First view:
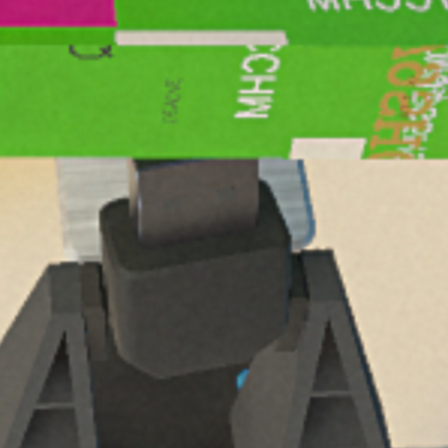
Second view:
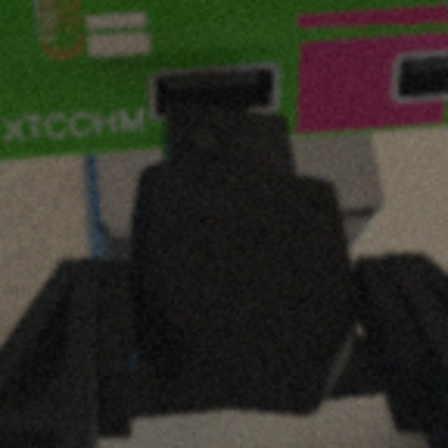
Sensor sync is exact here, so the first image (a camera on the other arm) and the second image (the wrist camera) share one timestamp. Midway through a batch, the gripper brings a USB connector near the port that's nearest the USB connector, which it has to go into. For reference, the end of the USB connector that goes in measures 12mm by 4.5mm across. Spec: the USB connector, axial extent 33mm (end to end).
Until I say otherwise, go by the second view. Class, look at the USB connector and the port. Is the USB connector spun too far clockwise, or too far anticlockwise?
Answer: clockwise
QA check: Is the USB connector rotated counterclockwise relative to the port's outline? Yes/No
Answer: No
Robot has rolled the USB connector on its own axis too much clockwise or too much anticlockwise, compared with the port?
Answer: clockwise
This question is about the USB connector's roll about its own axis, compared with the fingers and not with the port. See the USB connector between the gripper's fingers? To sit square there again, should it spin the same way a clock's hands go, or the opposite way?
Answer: It should spin the opposite way to a clock's hands, by 9°.
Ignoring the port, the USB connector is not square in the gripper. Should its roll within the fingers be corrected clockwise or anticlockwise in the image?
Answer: Anticlockwise
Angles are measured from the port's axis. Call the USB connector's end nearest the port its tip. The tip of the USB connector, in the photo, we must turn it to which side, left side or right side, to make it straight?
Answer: left
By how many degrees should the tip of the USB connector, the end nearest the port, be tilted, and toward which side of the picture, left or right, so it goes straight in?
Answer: 6° to the left
